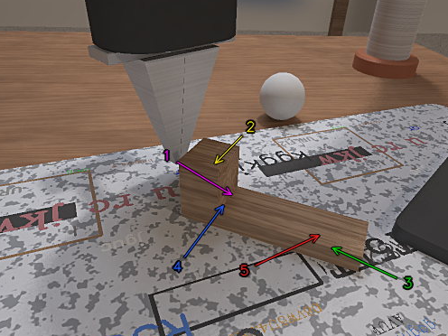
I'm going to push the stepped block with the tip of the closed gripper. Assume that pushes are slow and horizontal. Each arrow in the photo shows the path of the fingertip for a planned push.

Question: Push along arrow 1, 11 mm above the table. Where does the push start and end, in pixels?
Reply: From [177, 162] to [231, 194]

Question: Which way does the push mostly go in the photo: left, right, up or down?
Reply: right

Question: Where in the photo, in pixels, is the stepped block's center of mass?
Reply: [249, 202]

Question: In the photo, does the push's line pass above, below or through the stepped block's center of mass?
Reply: Through it

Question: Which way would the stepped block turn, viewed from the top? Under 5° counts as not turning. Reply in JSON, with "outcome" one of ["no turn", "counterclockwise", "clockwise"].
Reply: {"outcome": "no turn"}
